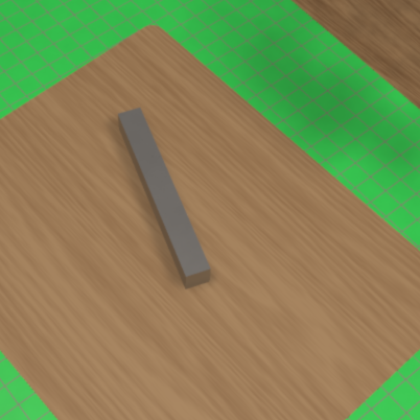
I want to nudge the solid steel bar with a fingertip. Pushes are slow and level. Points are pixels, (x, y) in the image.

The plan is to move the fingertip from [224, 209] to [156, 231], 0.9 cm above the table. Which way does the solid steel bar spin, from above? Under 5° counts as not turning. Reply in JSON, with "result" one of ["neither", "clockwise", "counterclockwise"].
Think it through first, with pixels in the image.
In the image, it goes mostly left.
The center of mass is at [161, 194].
The push's line passes below the center of mass.
Pushing left, below the center of mass, turns it clockwise.
Answer: {"result": "clockwise"}
